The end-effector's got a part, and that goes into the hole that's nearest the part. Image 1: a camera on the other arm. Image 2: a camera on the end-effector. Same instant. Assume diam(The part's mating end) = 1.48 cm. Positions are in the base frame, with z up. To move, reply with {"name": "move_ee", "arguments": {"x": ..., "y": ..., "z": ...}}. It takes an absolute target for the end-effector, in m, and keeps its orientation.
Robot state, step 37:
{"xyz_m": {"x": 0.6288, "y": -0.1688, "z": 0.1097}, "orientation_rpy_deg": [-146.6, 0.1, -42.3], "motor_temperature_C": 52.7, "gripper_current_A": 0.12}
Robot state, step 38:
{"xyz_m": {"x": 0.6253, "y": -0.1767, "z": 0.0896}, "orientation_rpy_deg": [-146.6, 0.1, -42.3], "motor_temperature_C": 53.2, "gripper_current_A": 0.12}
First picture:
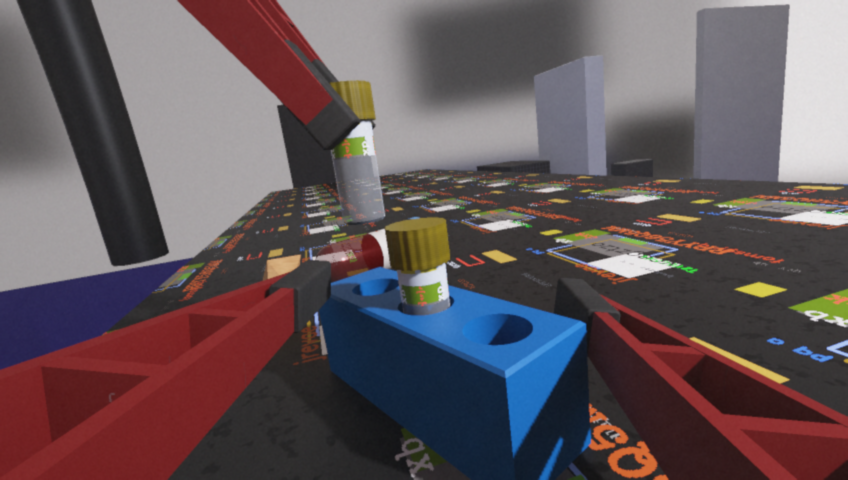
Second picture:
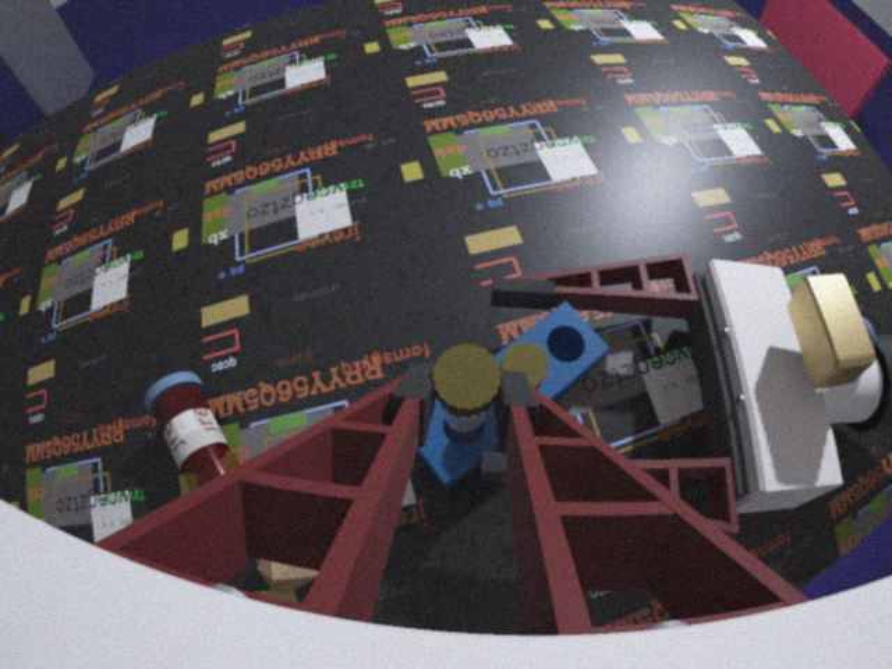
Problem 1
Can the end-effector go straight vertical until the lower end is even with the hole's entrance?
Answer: {"name": "move_ee", "arguments": {"x": 0.6253, "y": -0.1767, "z": 0.0648}}
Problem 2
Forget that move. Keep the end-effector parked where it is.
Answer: {"name": "move_ee", "arguments": {"x": 0.6253, "y": -0.1767, "z": 0.0896}}
